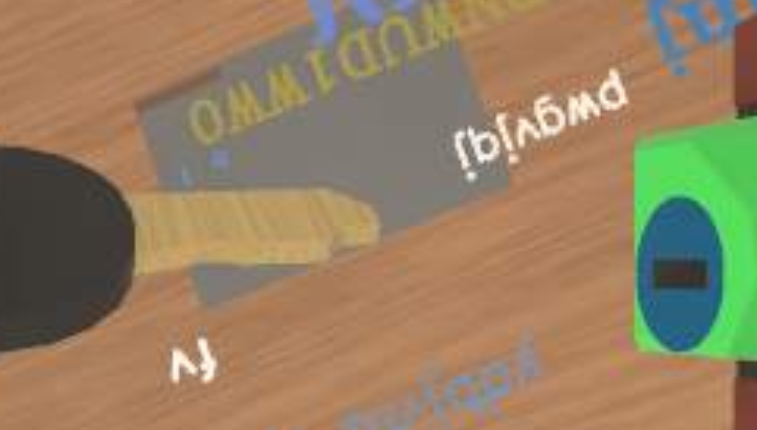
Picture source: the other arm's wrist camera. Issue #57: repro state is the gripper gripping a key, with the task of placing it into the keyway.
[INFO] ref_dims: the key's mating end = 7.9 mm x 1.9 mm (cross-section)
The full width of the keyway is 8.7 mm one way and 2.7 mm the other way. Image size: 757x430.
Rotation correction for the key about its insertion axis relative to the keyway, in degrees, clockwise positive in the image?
-35.8

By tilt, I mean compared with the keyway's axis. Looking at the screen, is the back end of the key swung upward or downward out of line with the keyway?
downward

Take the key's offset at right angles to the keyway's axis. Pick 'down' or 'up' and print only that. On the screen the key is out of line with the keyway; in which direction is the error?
up
